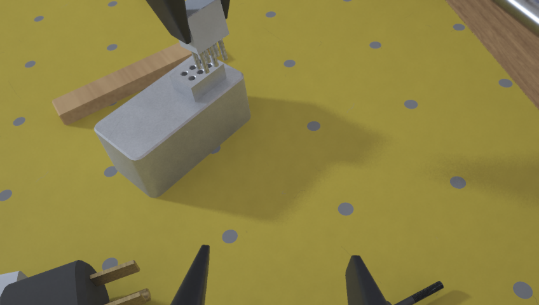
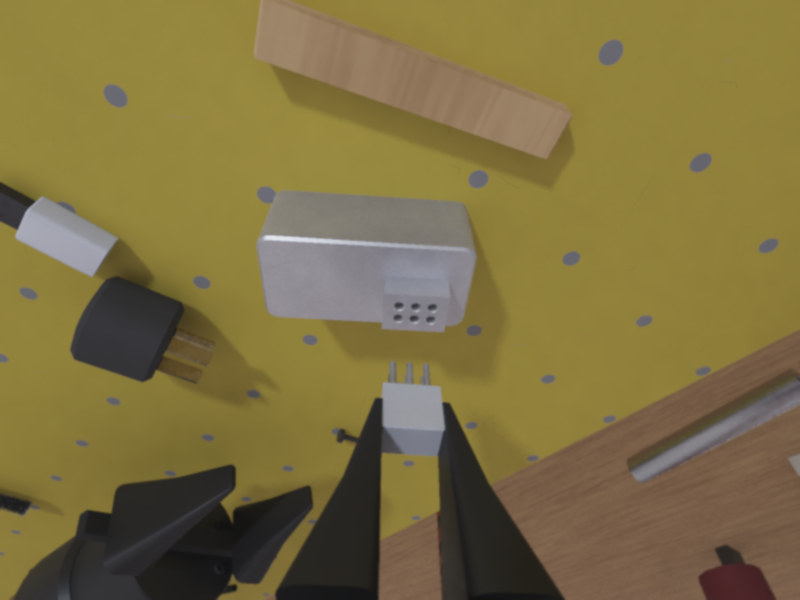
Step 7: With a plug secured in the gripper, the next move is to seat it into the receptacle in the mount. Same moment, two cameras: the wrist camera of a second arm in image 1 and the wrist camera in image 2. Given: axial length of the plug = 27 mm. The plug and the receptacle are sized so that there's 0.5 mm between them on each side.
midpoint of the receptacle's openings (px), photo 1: (196, 69)
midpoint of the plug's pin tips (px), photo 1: (212, 63)
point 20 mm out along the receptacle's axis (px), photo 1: (186, 31)
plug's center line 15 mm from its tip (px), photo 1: (202, 31)
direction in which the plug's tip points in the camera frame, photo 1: [0.17, 0.69, 0.70]
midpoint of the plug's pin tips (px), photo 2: (408, 370)
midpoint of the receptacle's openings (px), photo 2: (415, 313)
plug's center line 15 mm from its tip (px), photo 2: (409, 407)
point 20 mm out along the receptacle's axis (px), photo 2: (416, 363)
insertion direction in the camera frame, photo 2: [0.00, -0.67, 0.75]
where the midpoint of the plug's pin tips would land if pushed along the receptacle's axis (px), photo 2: (408, 345)
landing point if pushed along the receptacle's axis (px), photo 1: (217, 83)
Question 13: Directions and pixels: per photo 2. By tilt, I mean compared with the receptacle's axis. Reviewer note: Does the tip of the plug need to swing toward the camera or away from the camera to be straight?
The tip needs to swing 6° toward the camera.
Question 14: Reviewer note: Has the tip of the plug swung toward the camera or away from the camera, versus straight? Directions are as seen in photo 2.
The tip has swung 6° away from the camera.
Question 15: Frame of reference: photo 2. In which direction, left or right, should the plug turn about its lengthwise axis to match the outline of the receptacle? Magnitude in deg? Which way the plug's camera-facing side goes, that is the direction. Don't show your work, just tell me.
2° left
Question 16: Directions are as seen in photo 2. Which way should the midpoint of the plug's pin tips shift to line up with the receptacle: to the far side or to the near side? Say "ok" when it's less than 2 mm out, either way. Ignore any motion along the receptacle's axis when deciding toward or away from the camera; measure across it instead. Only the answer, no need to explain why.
near side
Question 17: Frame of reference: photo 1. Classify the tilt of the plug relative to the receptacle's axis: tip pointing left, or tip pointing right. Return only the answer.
right
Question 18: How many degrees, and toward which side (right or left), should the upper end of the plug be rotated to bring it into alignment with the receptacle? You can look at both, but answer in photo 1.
3° to the right
